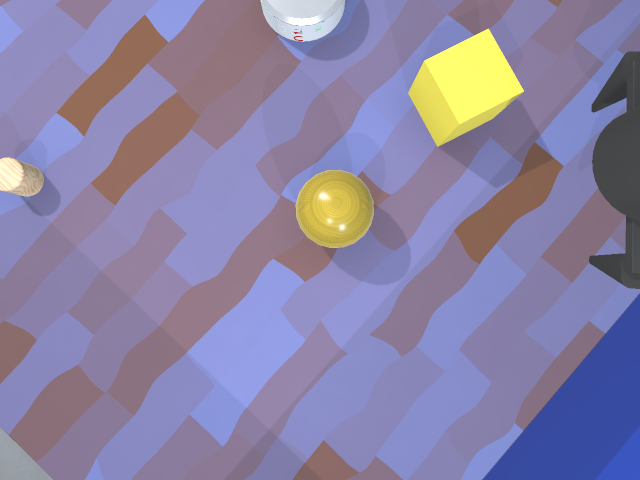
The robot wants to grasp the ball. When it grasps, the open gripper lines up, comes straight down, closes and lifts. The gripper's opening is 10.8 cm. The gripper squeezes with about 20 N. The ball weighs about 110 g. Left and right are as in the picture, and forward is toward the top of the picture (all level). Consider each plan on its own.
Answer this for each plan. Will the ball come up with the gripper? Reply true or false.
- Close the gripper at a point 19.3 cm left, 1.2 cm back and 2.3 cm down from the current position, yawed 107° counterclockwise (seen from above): false
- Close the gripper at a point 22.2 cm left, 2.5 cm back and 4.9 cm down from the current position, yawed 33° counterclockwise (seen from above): false
